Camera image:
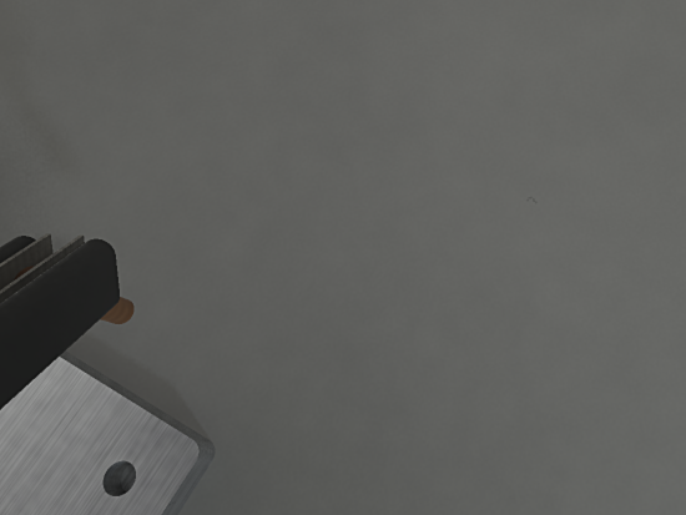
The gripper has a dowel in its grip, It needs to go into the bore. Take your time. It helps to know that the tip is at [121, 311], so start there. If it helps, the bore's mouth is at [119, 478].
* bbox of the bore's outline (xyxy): [102, 461, 136, 496]
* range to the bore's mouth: 17.7 cm
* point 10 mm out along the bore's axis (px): [90, 480]
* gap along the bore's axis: 16.3 mm
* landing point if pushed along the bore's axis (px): [162, 325]
